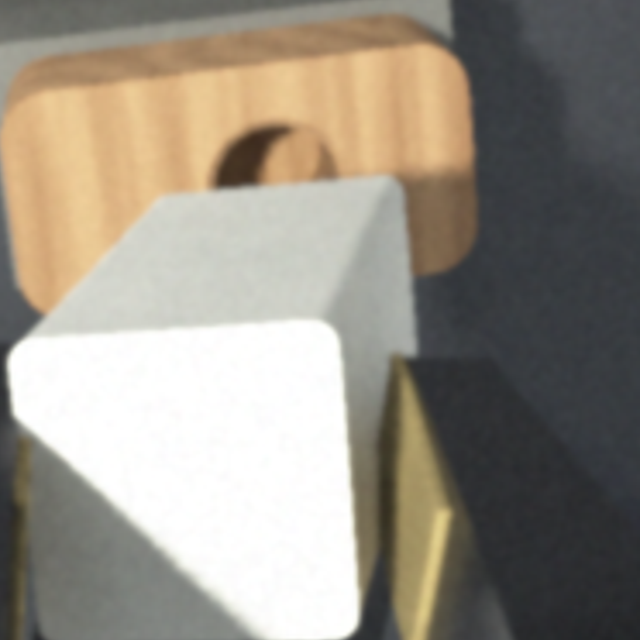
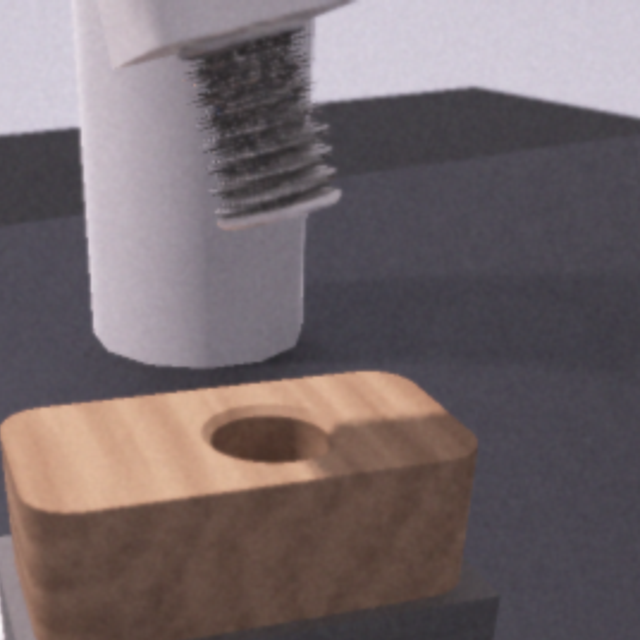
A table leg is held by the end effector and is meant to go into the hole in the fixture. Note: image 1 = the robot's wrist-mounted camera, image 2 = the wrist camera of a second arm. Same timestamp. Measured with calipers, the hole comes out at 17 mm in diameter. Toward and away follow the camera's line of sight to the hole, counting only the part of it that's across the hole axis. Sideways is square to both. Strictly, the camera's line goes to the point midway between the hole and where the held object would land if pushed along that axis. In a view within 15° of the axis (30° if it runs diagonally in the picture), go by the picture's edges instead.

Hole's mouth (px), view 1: [278, 189]
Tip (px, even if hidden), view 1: [303, 278]
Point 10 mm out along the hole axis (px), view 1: [286, 211]
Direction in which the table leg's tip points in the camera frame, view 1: [0.25, -0.01, 0.97]
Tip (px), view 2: [279, 214]
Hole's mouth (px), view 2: [271, 432]
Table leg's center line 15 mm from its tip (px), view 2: [251, 83]
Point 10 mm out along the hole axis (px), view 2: [273, 363]
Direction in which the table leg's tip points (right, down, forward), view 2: [0.23, 0.89, 0.40]
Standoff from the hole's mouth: 30 mm
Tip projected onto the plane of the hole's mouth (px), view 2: [273, 437]
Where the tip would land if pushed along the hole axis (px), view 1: [276, 202]
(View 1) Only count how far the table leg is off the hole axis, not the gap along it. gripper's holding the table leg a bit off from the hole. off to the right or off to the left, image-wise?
to the left
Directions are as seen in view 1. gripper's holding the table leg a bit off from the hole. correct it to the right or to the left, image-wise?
to the right
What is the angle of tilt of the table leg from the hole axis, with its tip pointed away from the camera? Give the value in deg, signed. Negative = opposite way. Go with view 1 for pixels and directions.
+14
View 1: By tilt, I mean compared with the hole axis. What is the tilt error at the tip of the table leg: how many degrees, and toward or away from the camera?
14° away from the camera
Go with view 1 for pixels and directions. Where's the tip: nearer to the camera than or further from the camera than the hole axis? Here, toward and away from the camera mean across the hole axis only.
Further
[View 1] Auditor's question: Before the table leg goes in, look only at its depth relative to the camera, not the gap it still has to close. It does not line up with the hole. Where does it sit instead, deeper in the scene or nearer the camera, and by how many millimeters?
Deeper in the scene, 2 mm
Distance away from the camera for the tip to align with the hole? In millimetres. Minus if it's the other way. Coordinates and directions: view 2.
+2
